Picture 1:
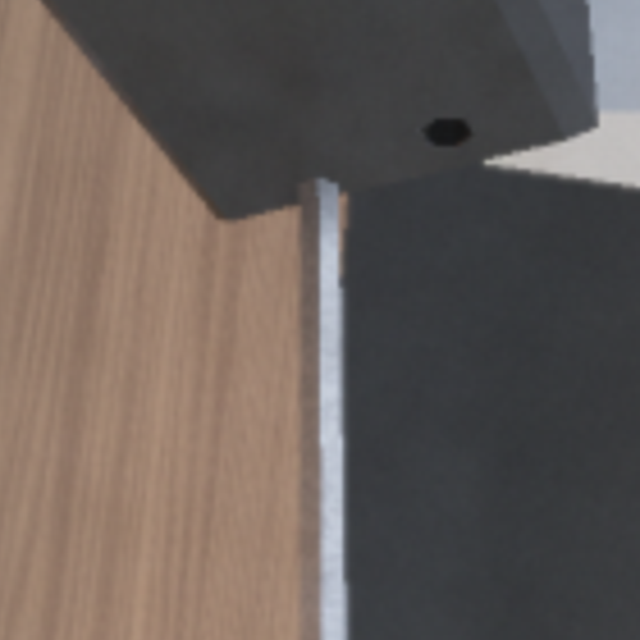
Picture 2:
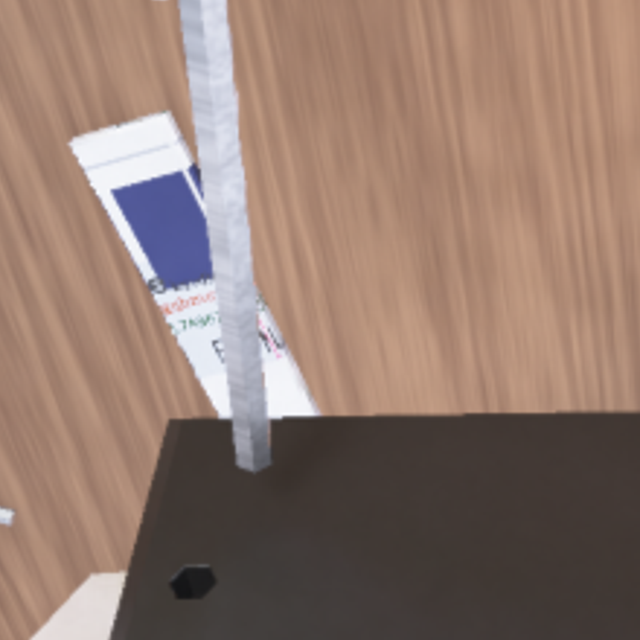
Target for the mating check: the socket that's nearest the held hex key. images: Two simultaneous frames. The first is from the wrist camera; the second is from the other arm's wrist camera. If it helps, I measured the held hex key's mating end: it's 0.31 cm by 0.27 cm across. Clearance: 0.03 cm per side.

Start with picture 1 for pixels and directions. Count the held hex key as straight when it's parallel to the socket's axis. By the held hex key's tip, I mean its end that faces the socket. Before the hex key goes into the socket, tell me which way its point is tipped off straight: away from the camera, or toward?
Away

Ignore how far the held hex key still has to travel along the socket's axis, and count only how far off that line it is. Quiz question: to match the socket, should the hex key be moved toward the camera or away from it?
Away from it

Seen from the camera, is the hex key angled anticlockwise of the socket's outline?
No
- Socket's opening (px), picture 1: [446, 133]
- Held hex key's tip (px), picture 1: [318, 189]
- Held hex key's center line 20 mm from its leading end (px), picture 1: [320, 434]
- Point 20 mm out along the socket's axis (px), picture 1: [458, 380]
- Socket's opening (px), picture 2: [193, 582]
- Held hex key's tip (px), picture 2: [255, 459]
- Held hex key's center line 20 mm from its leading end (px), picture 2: [233, 266]
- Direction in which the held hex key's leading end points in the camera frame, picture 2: [-0.07, 0.72, 0.69]
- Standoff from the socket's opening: 5.5 mm
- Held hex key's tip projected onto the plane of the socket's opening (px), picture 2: [264, 505]
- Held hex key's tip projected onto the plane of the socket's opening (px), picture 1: [317, 124]
